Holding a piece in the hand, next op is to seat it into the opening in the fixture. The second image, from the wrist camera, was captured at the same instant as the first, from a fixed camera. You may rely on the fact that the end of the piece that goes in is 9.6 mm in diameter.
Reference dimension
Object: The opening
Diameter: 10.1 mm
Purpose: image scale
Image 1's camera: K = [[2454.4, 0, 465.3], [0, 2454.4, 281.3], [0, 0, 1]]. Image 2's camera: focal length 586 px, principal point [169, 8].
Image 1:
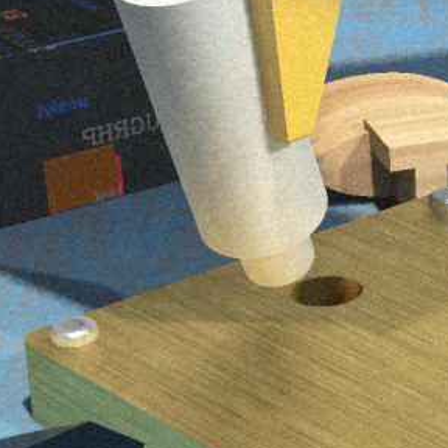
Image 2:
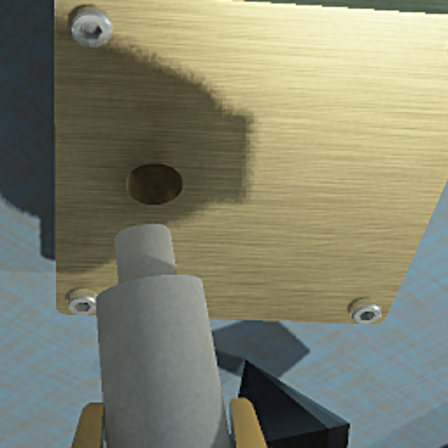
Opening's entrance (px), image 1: [325, 291]
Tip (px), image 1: [280, 262]
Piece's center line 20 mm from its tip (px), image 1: [242, 151]
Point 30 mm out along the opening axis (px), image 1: [312, 80]
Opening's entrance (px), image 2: [154, 184]
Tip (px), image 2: [142, 233]
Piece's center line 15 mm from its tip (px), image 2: [154, 330]
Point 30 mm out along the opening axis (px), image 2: [155, 358]
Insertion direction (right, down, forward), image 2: [-0.03, -0.49, 0.87]
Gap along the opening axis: 5.5 mm
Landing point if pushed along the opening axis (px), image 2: [142, 208]
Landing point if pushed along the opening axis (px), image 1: [282, 300]
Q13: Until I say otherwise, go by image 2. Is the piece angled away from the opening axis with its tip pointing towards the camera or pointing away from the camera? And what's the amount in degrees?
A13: 21° towards
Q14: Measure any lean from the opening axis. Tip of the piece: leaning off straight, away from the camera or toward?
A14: Toward
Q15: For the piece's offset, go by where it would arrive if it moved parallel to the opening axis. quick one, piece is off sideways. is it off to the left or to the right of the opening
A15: to the left
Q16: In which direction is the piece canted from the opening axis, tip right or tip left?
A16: Left
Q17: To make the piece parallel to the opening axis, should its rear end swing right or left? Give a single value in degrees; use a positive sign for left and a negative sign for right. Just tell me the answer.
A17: +8
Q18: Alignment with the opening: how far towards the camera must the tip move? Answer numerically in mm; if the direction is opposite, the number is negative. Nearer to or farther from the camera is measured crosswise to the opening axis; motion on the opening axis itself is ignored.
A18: +5.8
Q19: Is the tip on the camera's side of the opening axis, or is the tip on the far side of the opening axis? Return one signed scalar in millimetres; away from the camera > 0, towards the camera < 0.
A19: +5.8
